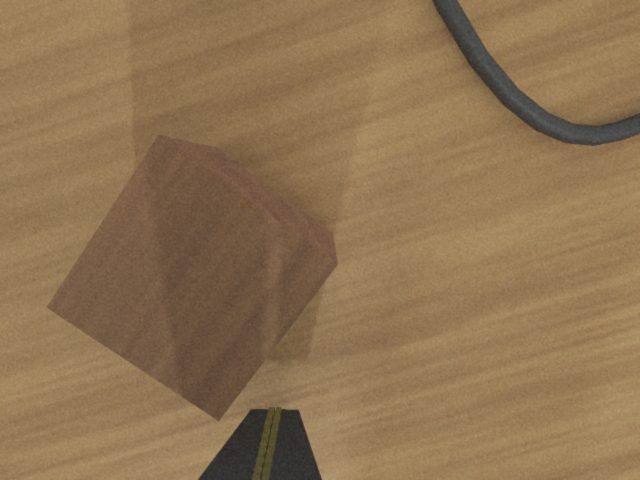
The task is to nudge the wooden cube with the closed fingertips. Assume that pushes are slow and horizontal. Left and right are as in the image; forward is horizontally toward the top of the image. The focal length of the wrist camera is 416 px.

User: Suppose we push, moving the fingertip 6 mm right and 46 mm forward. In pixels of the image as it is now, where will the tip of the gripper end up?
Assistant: [298, 265]

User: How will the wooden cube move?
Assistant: It slides, and turns counterclockwise by about 30° (seen from above).
